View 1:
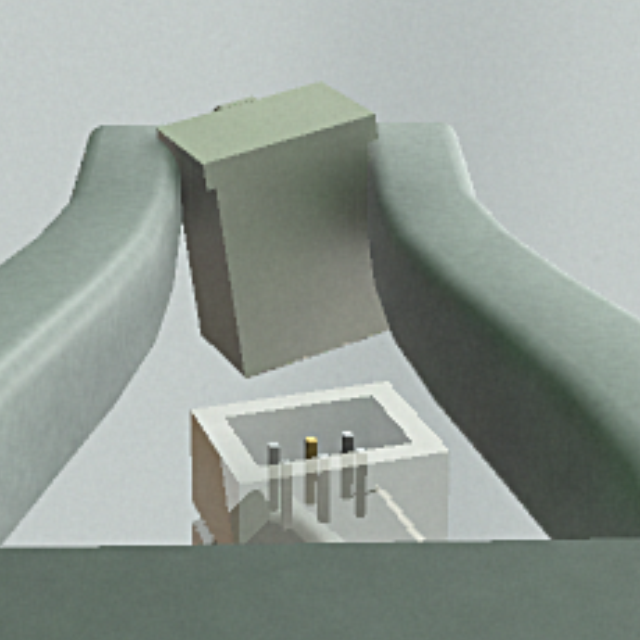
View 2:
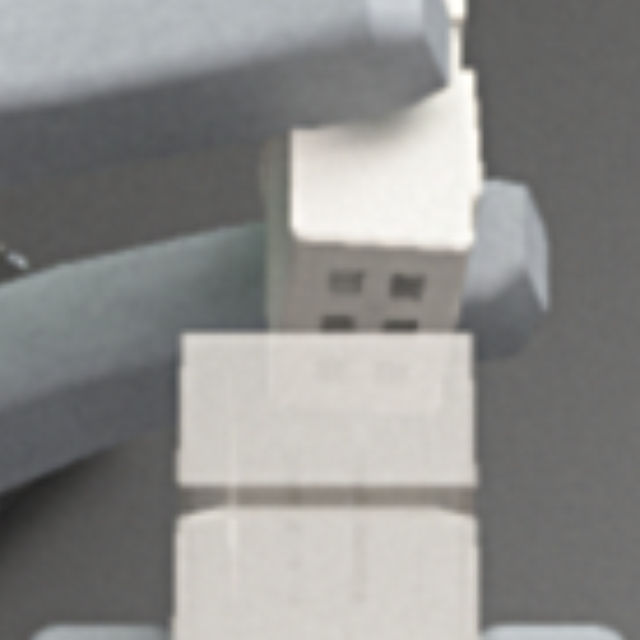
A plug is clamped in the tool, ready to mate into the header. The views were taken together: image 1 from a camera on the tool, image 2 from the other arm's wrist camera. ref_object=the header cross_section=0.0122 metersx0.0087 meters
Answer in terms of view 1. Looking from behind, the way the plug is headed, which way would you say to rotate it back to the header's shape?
Clockwise.
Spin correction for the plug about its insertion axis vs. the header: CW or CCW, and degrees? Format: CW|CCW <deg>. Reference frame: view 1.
CW 6
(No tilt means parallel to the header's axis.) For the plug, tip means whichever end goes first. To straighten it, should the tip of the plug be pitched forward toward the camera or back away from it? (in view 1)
The tip should be pitched forward toward the camera.
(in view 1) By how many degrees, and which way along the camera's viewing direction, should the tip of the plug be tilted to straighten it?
4° toward the camera
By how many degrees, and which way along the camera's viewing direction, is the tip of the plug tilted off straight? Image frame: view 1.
4° away from the camera
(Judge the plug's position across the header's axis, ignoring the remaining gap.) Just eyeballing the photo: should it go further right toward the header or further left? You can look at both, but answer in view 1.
It should go further right.
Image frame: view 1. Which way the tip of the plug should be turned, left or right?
It should be turned to the left.
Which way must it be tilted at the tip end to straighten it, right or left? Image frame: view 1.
left
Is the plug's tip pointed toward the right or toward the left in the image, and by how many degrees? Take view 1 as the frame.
Toward the right, 7°
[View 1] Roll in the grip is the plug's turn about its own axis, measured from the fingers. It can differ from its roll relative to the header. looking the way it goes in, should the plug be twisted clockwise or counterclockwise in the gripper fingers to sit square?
clockwise
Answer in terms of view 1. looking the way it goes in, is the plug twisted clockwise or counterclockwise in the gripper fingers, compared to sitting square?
counterclockwise
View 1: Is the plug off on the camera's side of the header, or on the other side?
the other side
